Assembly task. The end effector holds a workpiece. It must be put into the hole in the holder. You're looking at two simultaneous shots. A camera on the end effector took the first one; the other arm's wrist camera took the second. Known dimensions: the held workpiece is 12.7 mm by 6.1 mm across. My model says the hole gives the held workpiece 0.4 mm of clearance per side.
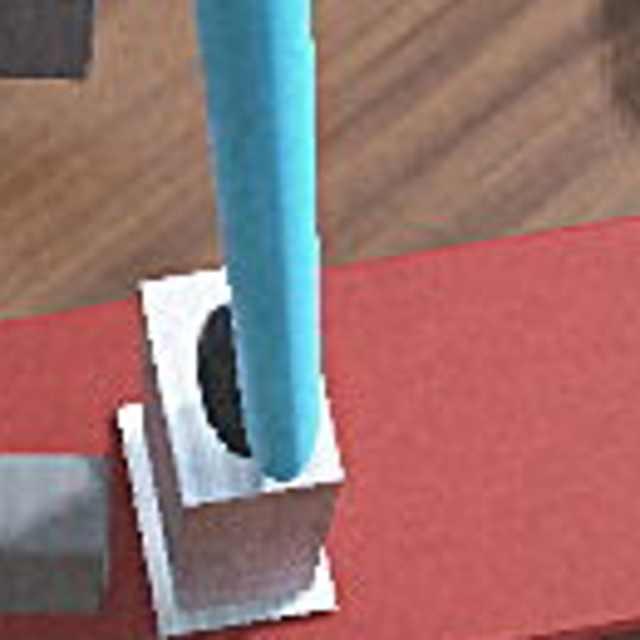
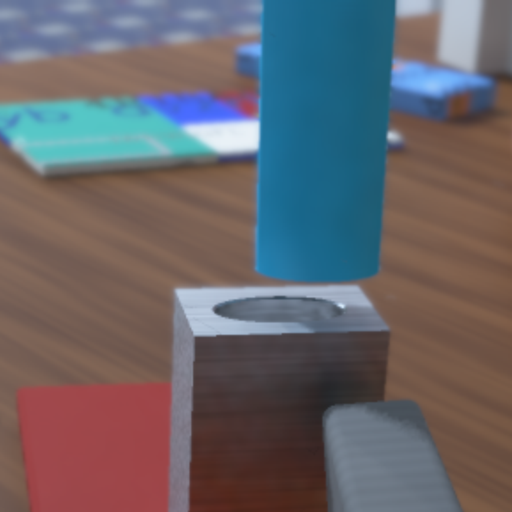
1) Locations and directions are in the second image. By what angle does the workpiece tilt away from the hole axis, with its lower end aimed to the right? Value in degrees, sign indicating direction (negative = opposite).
1
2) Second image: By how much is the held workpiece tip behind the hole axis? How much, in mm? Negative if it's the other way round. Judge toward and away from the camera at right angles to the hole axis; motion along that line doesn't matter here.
3
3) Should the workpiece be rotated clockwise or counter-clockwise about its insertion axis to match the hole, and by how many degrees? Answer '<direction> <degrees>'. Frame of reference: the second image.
counter-clockwise 11
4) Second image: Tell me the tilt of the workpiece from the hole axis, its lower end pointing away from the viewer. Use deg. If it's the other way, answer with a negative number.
6
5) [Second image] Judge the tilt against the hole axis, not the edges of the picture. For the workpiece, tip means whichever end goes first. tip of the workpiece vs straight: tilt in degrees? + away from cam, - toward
+6°
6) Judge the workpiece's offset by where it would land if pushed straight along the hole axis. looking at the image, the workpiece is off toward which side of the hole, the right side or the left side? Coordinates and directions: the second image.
the right side
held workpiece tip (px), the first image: [281, 408]
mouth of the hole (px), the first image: [240, 379]
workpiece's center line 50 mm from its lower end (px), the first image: [255, 41]
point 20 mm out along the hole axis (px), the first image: [253, 271]
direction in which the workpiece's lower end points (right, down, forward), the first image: [0.09, 0.27, 0.96]
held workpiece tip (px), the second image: [317, 269]
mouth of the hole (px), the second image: [280, 309]
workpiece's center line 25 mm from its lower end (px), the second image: [328, 26]
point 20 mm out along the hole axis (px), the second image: [291, 113]
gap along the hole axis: 3 mm
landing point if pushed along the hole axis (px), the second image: [315, 300]
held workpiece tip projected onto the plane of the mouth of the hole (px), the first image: [279, 423]
